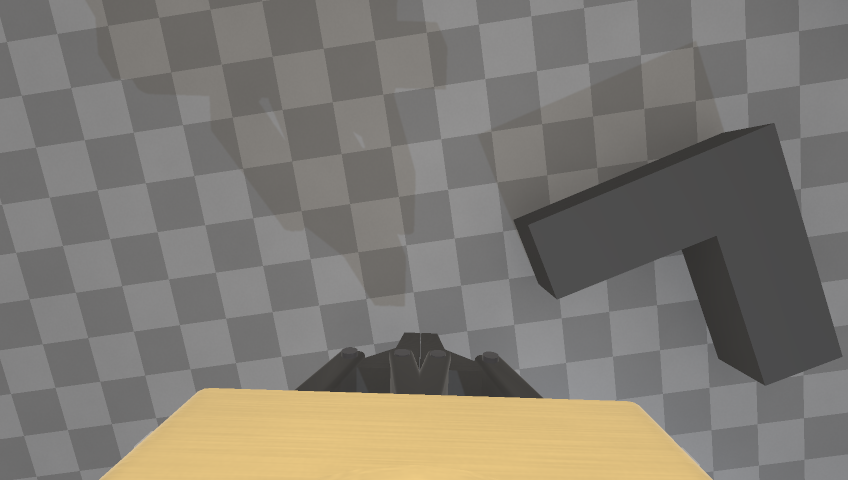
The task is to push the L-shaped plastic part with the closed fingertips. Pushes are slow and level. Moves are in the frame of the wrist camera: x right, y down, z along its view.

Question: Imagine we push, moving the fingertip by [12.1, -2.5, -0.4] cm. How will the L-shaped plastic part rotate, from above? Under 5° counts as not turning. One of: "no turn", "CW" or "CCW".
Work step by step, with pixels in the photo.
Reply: The push goes from [419, 359] to [774, 289].
In the photo, it goes mostly right.
The center of mass is at [689, 244]. Projected to the push's height, it's at [702, 246].
The push's line passes below the center of mass.
Pushing right, below the center of mass, turns it counterclockwise.
Answer: CCW

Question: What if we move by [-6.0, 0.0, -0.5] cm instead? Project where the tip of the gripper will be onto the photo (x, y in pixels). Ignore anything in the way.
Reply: [242, 365]
